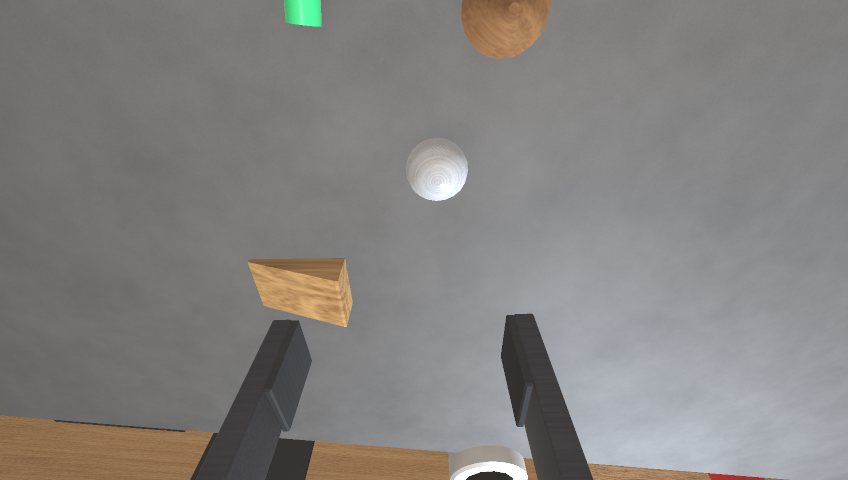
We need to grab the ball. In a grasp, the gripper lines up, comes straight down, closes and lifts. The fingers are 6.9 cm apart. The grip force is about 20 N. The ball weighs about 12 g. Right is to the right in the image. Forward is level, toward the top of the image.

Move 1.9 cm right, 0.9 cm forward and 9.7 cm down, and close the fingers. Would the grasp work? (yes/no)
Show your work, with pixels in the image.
Open fingertips: [384, 195] and [505, 191]
Their height above the table: 2.0 cm
Way in: clear.
The fingers overlap it by 1.4 cm from their tips.
Width at the pads: 3.2 cm
Once gripped, the pads press on it about 15° from head-on.
Weight: about 12 g
Center of mass: [436, 169], 0.9 cm horizontally from the middle of where it's gripped
The pads can hold that.
Answer: yes
